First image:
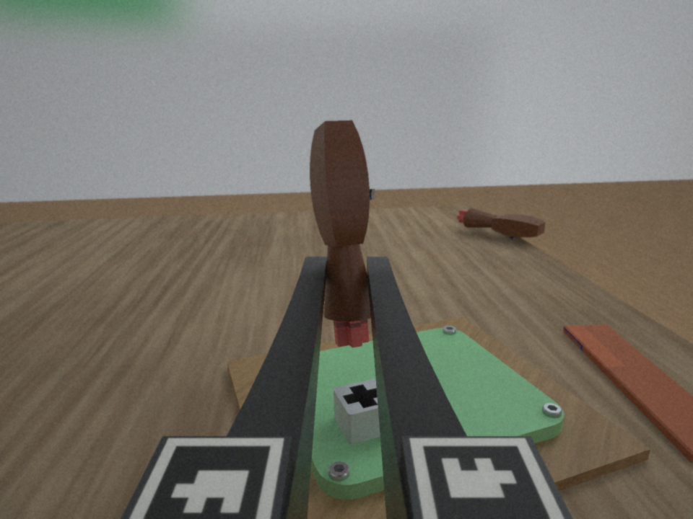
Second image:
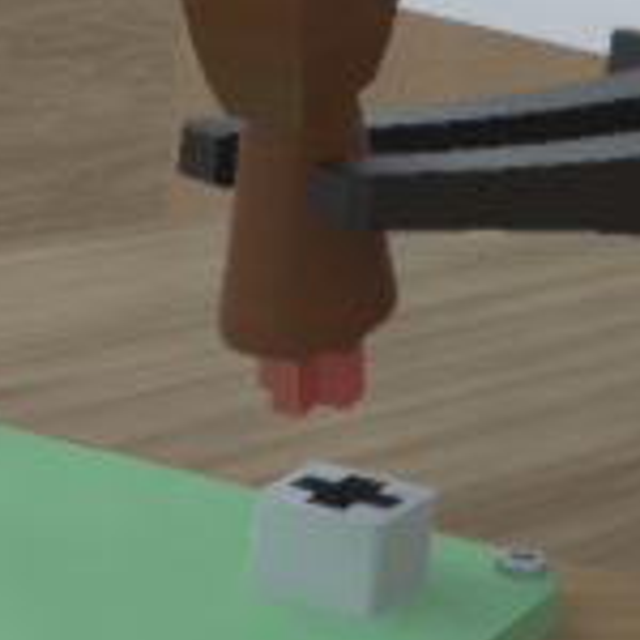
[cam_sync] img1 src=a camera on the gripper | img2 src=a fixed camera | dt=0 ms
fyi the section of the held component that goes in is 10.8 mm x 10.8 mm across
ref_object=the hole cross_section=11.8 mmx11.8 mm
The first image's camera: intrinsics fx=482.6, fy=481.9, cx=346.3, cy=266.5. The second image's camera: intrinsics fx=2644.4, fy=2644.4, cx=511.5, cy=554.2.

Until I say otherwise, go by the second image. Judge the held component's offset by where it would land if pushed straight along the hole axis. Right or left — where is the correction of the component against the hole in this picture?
Right

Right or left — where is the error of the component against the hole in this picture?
Left

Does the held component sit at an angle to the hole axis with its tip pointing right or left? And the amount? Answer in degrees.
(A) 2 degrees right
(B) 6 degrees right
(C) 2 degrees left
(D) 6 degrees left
B

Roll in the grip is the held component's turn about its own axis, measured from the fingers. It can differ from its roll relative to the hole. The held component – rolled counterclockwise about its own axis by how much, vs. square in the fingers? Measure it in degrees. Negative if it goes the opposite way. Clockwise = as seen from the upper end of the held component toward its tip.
+17

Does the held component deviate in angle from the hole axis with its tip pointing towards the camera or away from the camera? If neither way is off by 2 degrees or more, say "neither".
away

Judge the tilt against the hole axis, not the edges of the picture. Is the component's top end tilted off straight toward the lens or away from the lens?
Toward the lens, 13 degrees.

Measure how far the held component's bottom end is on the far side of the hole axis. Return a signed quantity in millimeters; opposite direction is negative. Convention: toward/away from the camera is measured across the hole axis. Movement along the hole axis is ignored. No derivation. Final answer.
-9.3

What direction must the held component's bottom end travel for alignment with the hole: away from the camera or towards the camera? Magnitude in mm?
away, 9.3 mm
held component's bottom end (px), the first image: (352, 343)
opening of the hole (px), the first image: (363, 395)
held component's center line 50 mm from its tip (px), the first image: (338, 192)
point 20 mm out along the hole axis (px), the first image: (362, 340)
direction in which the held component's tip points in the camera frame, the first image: [0.09, 0.99, 0.10]
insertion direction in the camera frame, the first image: [0.02, 0.94, 0.33]
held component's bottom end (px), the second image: (311, 393)
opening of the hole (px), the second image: (347, 492)
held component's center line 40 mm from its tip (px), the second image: (298, 30)
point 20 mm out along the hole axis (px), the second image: (364, 316)
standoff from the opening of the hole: 13.6 mm
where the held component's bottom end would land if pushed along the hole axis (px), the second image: (300, 515)
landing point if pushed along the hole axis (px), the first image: (352, 378)

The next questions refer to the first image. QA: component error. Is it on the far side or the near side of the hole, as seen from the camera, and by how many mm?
Far side, 9.9 mm
